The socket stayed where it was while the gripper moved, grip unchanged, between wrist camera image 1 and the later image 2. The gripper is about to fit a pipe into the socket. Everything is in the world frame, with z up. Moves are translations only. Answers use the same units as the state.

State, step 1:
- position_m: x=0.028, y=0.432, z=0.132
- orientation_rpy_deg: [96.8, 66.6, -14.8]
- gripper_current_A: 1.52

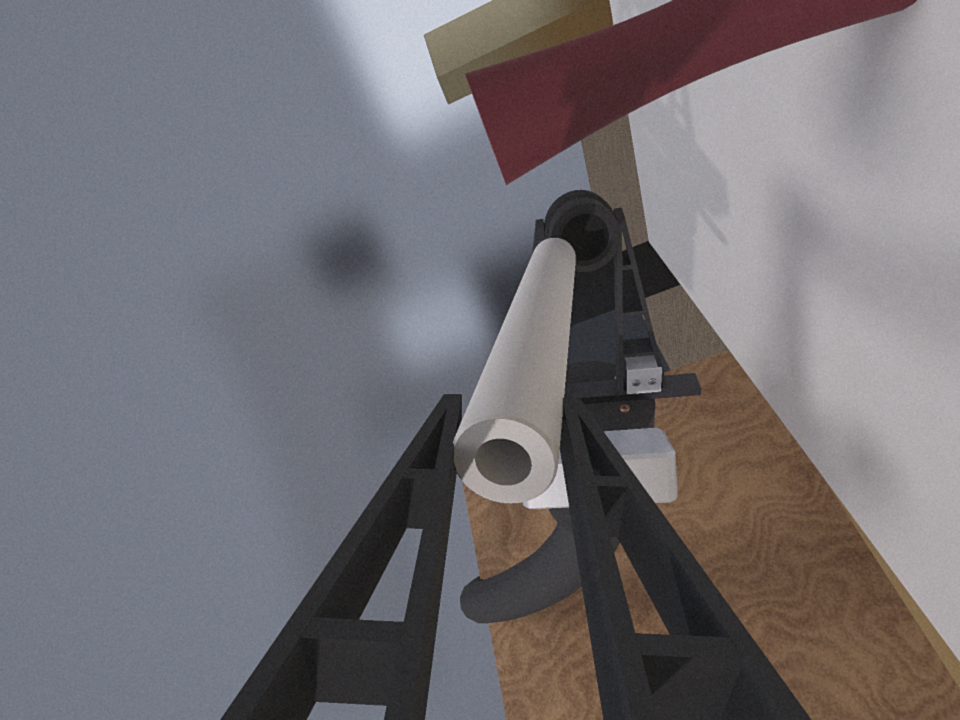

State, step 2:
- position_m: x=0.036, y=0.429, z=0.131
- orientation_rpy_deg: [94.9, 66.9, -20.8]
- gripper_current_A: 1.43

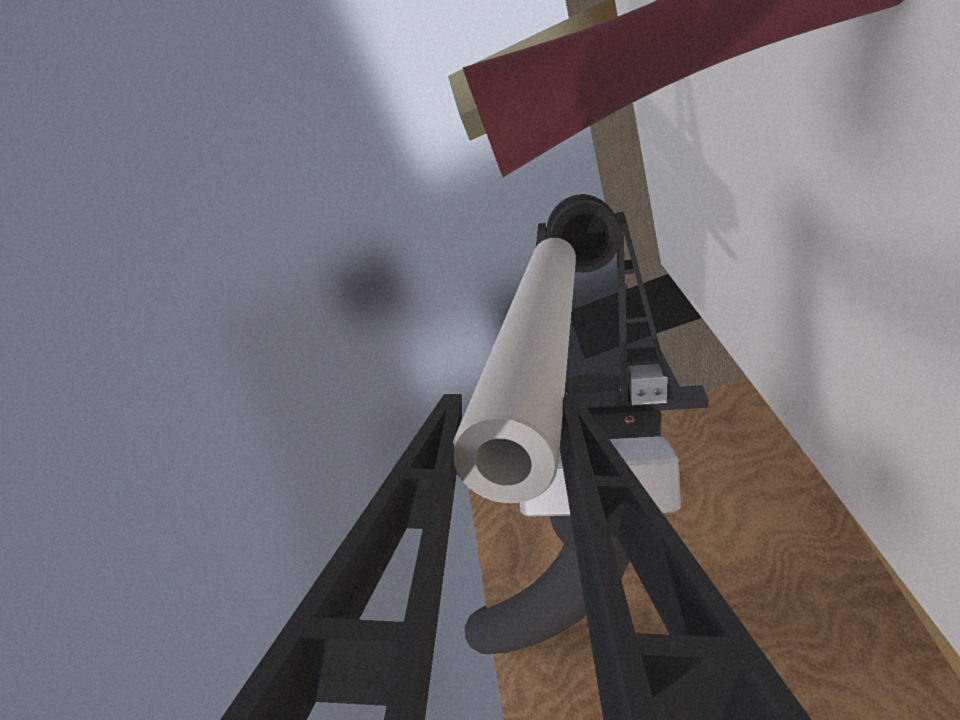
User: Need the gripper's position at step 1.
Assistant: x=0.028, y=0.432, z=0.132

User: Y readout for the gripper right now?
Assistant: 0.429 m
